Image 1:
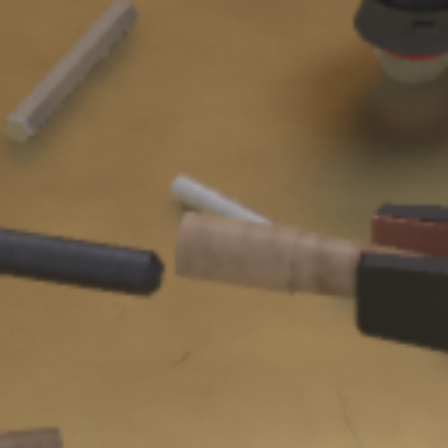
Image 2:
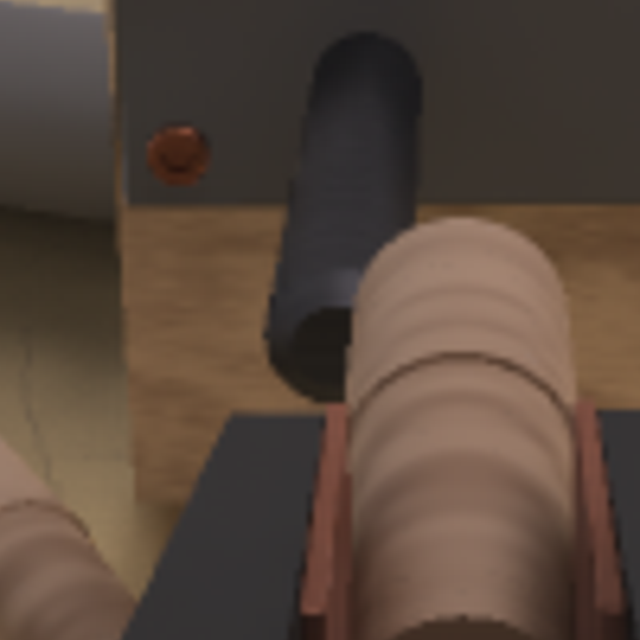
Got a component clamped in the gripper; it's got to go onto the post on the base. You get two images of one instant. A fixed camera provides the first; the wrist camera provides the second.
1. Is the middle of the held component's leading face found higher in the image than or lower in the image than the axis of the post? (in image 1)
higher

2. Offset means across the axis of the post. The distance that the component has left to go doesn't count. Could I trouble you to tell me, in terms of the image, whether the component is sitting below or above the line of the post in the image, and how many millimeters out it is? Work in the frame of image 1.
Above, 7.3 mm

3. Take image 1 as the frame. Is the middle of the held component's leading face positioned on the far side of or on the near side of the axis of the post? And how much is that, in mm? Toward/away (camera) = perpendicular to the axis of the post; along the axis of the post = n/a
5.0 mm to the far side

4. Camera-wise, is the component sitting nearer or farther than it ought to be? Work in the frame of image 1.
farther
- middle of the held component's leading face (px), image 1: x=182, y=244
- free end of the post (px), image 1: x=160, y=275
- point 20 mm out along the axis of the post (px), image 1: x=253, y=290
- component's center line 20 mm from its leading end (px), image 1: x=275, y=258
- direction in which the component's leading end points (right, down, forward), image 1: [-0.98, -0.15, 0.15]
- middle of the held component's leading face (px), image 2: x=460, y=318
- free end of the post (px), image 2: x=336, y=347
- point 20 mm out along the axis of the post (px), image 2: x=321, y=465
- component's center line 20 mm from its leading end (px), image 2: x=461, y=435
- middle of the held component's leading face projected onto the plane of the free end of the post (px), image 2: x=460, y=305
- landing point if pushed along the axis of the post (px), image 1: x=170, y=242

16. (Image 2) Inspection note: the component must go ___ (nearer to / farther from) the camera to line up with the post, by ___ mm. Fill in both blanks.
Farther from, 3.5 mm

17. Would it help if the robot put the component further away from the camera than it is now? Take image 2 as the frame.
Yes
